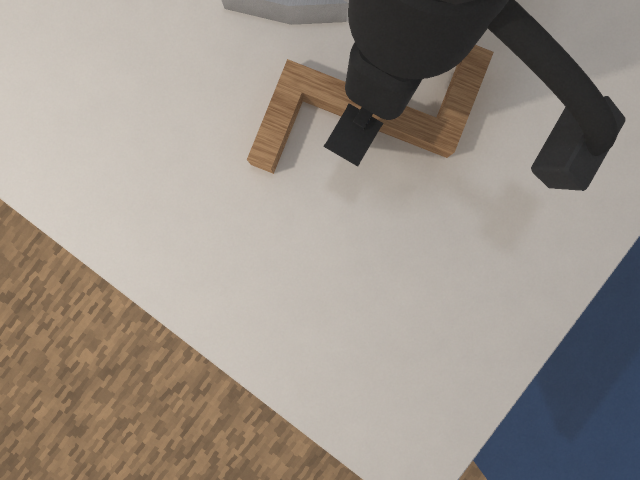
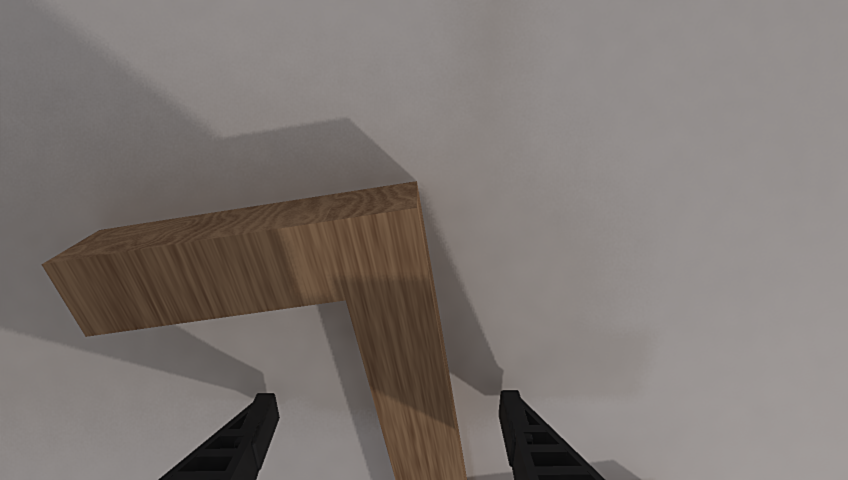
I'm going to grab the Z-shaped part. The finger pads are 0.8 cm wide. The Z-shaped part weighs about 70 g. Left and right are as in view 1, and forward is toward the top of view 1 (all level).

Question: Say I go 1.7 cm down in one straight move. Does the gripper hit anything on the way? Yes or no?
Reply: Yes
